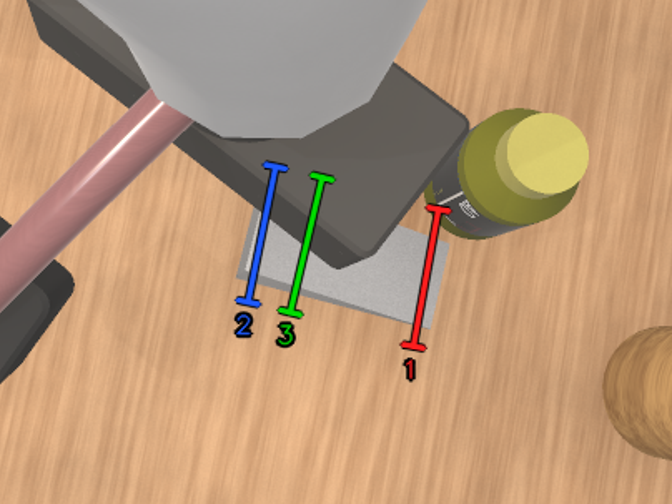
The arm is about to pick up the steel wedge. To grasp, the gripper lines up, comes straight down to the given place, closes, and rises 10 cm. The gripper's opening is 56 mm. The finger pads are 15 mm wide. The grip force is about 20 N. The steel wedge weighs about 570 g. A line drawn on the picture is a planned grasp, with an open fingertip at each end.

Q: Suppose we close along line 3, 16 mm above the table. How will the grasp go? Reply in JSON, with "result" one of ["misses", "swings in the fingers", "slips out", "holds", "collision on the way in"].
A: {"result": "holds"}
